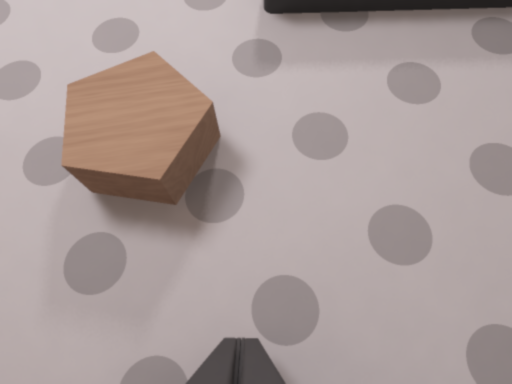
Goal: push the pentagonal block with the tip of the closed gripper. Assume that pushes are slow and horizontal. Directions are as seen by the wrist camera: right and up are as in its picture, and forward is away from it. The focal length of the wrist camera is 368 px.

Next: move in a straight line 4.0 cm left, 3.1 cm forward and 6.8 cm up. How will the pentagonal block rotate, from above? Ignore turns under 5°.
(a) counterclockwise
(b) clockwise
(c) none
c
